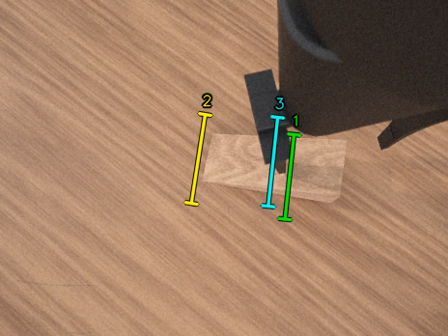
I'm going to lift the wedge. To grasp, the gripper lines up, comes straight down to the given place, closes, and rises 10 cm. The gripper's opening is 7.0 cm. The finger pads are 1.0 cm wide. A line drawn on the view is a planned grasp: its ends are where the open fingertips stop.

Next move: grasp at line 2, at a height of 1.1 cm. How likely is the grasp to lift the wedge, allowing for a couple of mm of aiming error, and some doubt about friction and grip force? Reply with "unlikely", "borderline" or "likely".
unlikely
